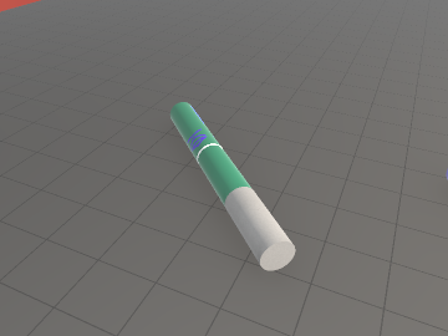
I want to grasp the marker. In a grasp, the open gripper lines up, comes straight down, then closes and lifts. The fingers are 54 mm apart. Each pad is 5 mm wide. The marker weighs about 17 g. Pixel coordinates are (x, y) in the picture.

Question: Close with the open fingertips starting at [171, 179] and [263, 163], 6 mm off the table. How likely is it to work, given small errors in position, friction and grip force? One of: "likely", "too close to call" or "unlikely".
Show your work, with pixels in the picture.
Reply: Way in: clear.
The fingers overlap it by 10 mm from their tips.
Width at the pads: 15 mm
Once gripped, the pads press on it head-on.
Weight: about 17 g
Center of mass: [218, 168], 0 mm horizontally from the middle of where it's gripped
The pads can hold that.
Answer: likely
